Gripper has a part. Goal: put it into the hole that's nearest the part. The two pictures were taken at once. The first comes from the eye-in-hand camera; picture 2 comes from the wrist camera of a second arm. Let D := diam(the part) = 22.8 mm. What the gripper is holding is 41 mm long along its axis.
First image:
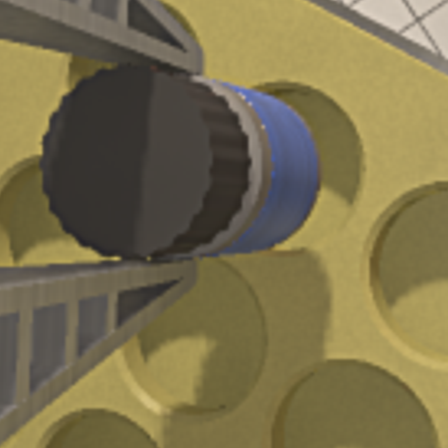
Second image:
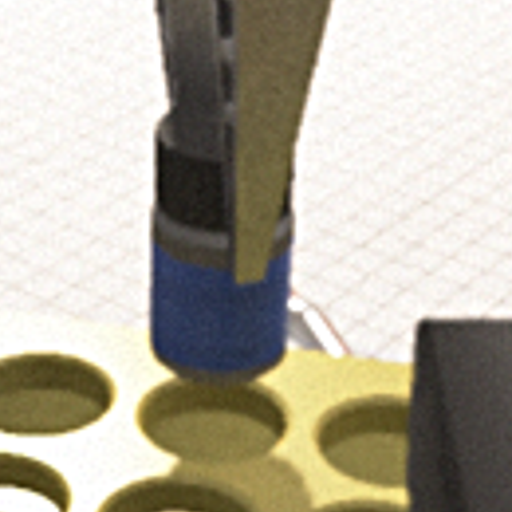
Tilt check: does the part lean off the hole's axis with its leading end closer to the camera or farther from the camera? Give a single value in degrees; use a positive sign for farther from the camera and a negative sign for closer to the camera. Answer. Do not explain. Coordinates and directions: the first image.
0
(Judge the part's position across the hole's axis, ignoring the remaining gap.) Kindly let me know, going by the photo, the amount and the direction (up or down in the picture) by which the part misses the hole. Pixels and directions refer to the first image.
Down, 0.9 mm
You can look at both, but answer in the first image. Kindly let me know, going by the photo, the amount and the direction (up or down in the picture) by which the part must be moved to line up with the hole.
Up, 0.9 mm
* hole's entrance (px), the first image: (279, 168)
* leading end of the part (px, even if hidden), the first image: (249, 172)
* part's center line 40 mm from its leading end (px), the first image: (125, 161)
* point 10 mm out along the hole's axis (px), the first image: (257, 166)
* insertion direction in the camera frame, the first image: [0.42, 0.08, 0.90]
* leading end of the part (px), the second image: (217, 355)
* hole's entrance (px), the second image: (213, 416)
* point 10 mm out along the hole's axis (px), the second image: (215, 367)
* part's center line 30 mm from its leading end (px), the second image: (223, 192)
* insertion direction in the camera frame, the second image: [-0.05, 0.80, 0.60]
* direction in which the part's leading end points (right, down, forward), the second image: [-0.05, 0.80, 0.60]
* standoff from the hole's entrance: 12.9 mm
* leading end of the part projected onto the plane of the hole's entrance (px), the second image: (215, 419)
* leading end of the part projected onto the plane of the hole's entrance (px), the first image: (278, 174)
